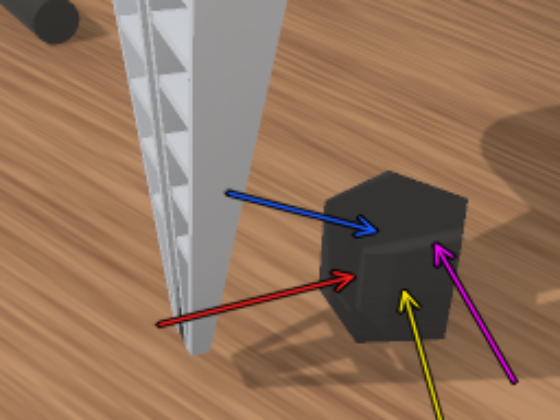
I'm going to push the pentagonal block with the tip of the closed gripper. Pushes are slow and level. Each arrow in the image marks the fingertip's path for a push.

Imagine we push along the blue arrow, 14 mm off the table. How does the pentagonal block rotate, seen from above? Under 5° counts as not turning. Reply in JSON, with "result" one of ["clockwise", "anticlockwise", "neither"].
{"result": "clockwise"}
